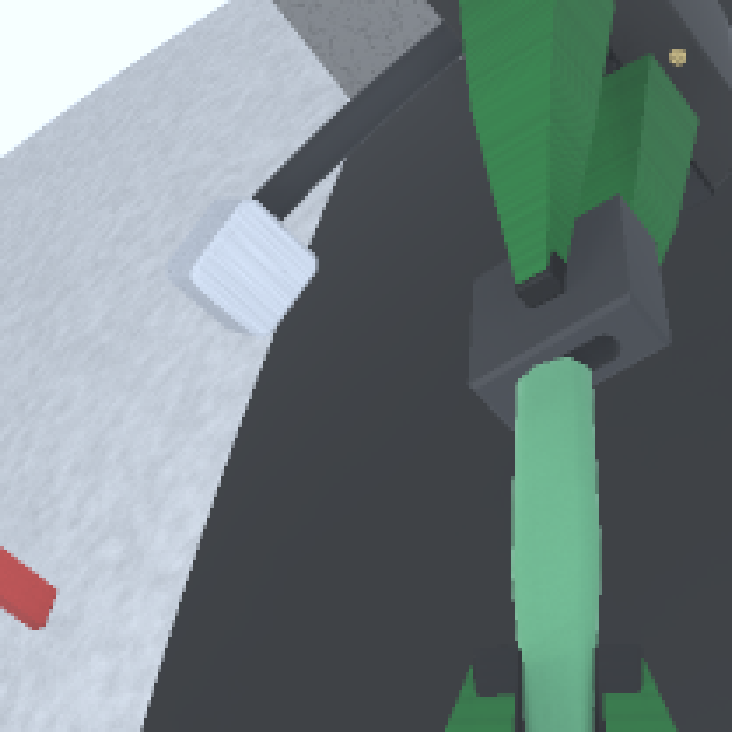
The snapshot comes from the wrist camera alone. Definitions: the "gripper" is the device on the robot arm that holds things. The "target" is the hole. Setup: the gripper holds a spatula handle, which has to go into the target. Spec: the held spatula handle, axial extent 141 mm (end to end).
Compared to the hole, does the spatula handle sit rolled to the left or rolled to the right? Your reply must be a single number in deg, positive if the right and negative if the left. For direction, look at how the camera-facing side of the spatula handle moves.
17
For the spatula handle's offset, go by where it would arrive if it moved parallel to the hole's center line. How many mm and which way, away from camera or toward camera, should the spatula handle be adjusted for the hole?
16.2 mm away from the camera.
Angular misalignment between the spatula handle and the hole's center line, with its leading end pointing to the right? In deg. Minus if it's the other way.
1
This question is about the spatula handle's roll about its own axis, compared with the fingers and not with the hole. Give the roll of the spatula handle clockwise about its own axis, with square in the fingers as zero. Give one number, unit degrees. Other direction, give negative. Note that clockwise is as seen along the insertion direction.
-17
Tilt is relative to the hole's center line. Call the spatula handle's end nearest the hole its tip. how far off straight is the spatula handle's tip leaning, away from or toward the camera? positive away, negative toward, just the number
+3°
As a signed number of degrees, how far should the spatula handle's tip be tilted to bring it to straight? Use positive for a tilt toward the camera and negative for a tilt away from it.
+3°
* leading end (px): (554, 368)
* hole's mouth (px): (587, 357)
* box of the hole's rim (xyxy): [554, 335, 621, 379]
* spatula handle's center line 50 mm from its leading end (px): (556, 563)
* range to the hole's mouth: 24.7 cm
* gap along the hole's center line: 24.7 mm
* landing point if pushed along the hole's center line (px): (551, 292)
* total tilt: 3°
